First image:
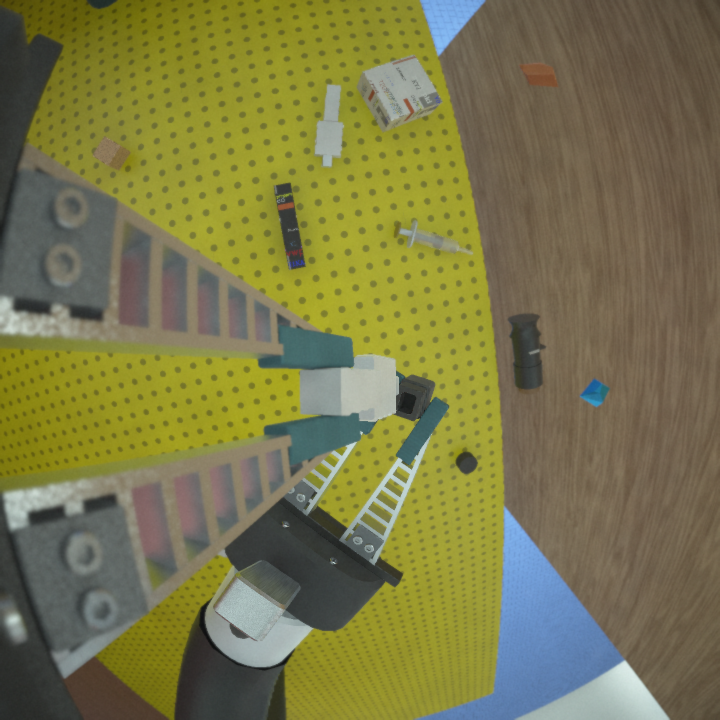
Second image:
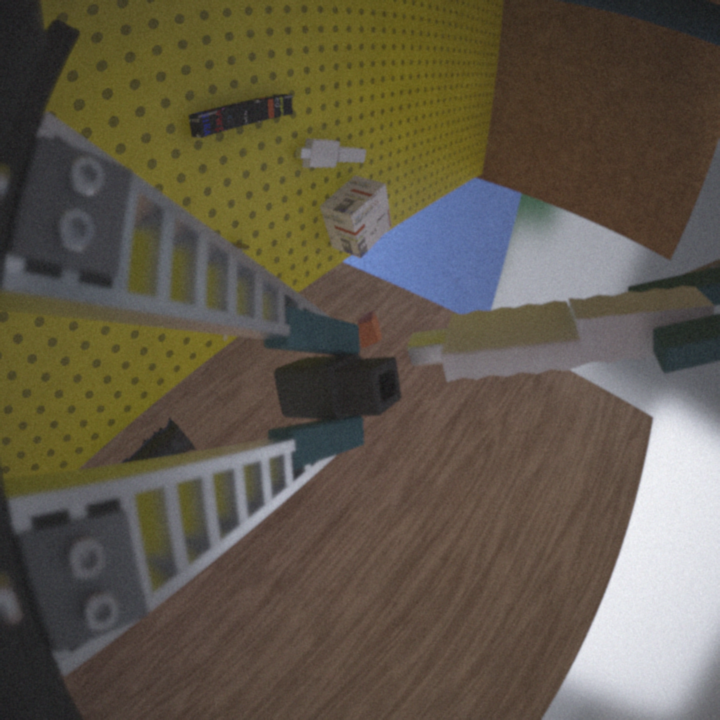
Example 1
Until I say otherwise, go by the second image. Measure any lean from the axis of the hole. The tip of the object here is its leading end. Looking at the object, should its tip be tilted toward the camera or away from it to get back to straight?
away
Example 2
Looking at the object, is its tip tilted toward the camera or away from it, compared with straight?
toward
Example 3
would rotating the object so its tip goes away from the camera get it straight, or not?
yes
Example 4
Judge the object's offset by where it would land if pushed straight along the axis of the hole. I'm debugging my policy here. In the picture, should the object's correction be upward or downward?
Downward
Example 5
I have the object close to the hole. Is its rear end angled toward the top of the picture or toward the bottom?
Top
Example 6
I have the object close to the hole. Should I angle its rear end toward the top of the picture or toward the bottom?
Bottom
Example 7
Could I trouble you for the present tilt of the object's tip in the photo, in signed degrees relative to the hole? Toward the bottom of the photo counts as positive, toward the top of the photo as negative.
+3°
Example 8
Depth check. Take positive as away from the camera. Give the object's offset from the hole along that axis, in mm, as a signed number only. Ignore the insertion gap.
+5
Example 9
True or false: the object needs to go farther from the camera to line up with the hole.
False
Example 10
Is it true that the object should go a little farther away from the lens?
No
